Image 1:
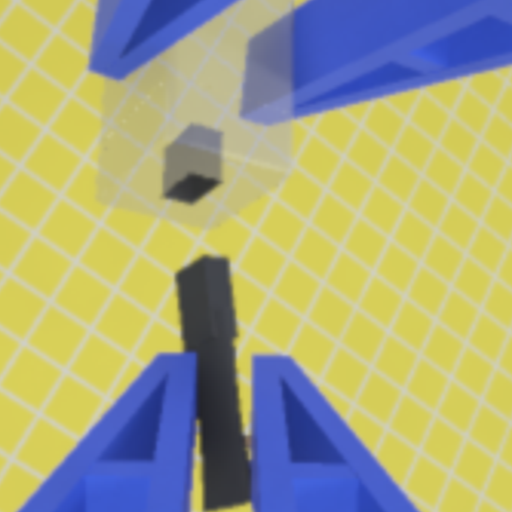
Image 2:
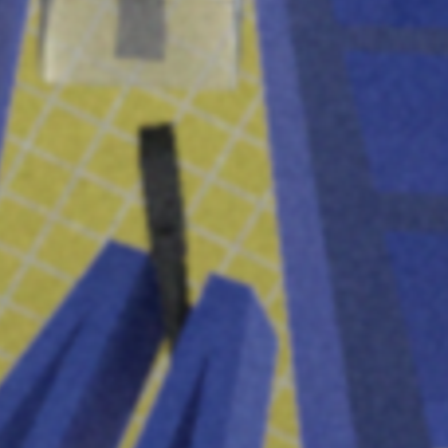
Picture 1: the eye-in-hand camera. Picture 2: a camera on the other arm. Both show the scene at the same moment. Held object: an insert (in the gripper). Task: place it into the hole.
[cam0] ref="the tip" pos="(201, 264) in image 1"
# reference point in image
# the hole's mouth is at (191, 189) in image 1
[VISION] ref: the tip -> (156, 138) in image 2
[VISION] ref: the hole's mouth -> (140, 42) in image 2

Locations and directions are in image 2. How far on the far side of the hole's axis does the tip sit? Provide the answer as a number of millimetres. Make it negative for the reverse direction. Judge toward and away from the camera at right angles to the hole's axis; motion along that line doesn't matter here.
+0.1

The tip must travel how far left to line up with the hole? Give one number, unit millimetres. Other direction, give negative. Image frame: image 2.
+1.7

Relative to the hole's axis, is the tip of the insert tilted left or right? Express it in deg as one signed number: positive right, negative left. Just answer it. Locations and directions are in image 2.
-9

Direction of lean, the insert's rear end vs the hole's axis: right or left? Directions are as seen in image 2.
Right

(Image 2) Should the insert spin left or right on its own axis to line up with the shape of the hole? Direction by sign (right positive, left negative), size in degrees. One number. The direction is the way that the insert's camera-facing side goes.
-1

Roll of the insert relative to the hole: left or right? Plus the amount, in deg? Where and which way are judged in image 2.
1° right

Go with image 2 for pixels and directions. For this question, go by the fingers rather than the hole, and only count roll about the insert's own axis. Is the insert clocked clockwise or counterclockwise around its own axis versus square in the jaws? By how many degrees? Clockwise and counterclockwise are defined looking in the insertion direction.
31° clockwise
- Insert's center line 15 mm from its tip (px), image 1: (216, 392)
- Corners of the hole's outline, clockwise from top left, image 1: (162, 196), (190, 173), (221, 181), (191, 204)
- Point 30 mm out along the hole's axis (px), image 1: (180, 443)
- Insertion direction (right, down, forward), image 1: [0.02, -0.93, 0.36]
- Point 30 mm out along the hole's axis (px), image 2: (127, 356)
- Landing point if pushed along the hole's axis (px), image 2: (160, 42)
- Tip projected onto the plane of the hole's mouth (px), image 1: (203, 193)
